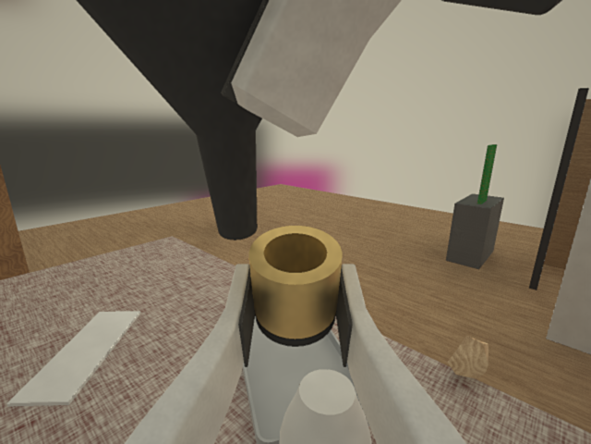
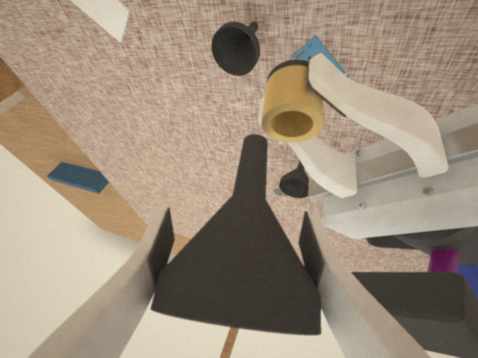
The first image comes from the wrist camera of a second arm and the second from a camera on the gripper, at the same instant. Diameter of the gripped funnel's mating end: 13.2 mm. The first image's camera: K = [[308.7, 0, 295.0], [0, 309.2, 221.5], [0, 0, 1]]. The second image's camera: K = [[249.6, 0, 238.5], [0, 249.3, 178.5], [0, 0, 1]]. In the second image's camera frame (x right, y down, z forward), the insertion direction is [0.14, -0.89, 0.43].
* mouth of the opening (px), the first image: [295, 251]
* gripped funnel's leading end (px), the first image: [237, 228]
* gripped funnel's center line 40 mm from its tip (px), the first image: [218, 63]
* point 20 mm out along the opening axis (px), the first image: [295, 182]
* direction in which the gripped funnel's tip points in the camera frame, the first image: [0.00, 0.83, 0.56]
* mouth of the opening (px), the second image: [291, 124]
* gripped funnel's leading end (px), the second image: [255, 141]
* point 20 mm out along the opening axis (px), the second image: [289, 168]
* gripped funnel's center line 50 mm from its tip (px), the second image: [241, 260]
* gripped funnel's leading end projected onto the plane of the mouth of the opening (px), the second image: [256, 134]
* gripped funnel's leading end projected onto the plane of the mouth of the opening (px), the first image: [239, 239]

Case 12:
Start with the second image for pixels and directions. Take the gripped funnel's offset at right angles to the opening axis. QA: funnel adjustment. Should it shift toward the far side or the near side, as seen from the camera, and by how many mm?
Near side, 8.5 mm

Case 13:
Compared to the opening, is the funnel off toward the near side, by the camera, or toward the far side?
Toward the far side, 8.5 mm.

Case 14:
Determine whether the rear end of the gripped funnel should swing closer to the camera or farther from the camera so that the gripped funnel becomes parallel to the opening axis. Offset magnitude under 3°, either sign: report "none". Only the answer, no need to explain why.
none

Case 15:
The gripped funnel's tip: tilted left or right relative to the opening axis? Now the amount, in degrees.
left, 0.7°

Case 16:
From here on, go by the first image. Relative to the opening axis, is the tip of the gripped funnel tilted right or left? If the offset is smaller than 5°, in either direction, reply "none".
none
